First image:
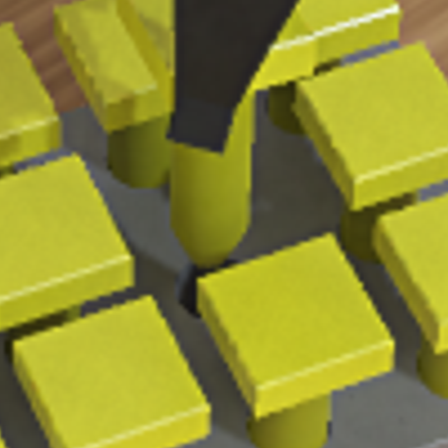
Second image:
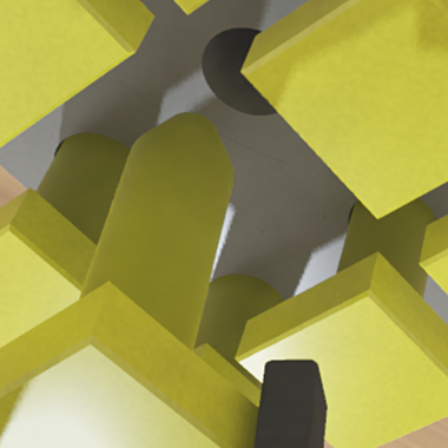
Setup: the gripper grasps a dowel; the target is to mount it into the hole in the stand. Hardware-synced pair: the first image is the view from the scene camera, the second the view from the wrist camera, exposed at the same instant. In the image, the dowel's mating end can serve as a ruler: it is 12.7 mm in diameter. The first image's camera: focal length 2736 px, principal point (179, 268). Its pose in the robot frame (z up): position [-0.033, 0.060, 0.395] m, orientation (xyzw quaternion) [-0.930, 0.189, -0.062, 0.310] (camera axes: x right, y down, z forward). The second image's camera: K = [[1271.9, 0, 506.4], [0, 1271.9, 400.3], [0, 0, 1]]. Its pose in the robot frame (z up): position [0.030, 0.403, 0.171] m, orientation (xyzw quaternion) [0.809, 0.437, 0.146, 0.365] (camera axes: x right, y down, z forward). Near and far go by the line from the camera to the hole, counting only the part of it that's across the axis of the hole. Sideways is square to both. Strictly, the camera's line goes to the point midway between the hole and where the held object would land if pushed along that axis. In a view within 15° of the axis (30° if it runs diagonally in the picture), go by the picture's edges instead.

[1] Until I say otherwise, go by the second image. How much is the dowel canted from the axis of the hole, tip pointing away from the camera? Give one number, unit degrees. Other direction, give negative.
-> 3
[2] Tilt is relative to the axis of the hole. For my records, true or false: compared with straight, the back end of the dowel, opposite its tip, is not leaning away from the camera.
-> True
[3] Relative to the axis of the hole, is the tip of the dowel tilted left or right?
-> left
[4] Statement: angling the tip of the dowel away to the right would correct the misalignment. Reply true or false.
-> true
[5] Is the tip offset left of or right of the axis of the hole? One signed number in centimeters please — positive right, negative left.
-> -0.38
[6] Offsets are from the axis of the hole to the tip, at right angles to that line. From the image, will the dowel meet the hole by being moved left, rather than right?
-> No
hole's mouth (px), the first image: (213, 288)
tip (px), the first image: (207, 252)
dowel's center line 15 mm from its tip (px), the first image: (209, 189)
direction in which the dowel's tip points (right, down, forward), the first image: [-0.01, 0.67, 0.75]
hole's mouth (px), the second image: (251, 72)
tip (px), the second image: (192, 134)
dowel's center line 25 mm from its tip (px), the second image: (154, 261)
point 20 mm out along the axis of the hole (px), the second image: (215, 160)
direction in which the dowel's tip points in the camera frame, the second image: [0.00, -0.72, 0.70]
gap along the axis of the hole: 1.52 cm
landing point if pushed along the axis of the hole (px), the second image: (220, 69)
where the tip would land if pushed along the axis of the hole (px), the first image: (207, 307)
